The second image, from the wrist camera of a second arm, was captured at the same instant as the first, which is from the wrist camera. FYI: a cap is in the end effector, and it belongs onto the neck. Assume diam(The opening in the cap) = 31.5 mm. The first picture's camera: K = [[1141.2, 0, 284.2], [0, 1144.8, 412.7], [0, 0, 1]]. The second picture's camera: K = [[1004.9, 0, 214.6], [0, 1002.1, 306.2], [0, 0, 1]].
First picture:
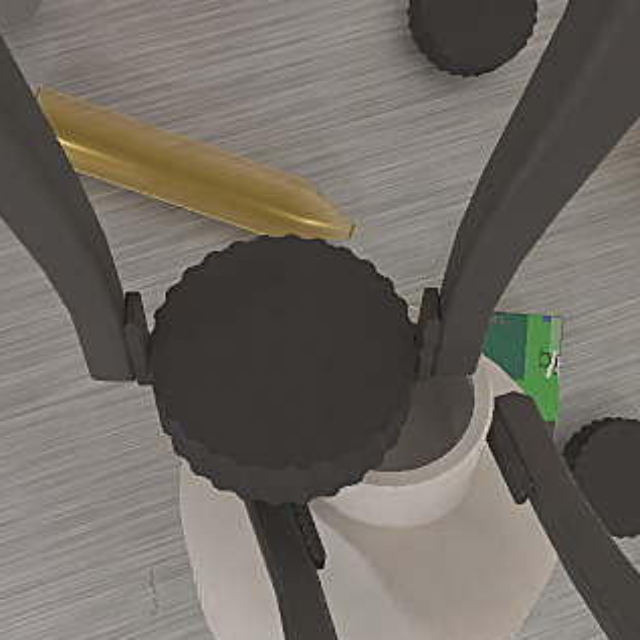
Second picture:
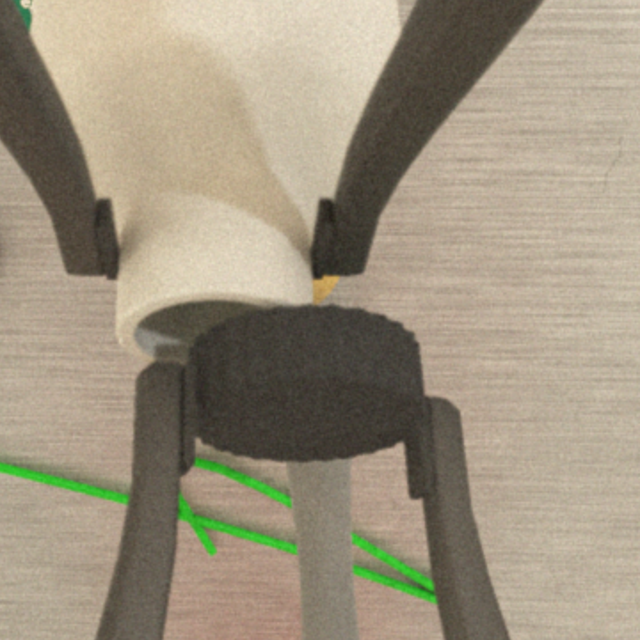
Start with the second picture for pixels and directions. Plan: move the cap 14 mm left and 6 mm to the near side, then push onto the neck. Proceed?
Yes. It's already straight, so go ahead.
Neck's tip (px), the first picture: [387, 391]
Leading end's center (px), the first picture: [283, 386]
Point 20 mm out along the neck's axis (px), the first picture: [398, 318]
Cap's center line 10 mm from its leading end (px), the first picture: [282, 351]
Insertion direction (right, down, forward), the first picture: [0.01, 0.45, 0.89]
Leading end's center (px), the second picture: [303, 356]
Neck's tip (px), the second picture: [215, 337]
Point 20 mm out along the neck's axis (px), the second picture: [214, 461]
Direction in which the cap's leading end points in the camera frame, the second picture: [0.00, -0.89, 0.46]
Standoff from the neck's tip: 1 mm
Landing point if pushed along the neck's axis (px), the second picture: [302, 351]
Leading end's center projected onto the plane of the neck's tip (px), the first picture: [283, 389]
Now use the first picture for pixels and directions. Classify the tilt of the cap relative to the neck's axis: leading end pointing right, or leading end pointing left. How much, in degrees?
0°
